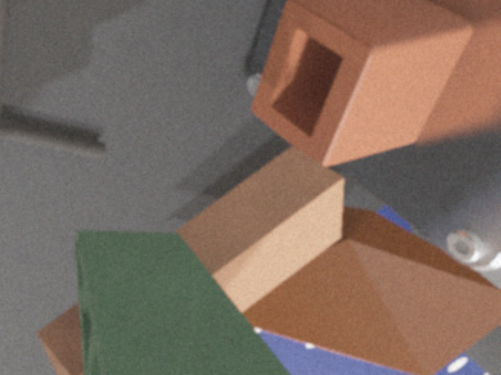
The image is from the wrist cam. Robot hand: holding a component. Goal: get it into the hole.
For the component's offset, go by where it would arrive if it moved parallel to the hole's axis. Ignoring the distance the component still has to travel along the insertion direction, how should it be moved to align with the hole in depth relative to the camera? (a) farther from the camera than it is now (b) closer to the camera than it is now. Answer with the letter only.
a
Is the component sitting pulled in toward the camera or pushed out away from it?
Pulled in toward the camera, 4.3 mm.
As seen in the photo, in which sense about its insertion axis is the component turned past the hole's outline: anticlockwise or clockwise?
anticlockwise
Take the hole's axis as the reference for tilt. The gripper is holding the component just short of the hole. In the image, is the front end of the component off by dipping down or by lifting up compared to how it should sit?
up
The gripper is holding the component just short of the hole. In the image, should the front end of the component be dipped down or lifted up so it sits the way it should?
down
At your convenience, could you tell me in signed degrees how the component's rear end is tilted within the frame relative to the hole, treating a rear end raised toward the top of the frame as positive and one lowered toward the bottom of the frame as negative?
-20°
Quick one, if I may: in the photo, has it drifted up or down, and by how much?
Down, 19.0 mm
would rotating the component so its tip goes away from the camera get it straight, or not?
yes
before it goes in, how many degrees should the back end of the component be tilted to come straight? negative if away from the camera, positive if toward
+10°
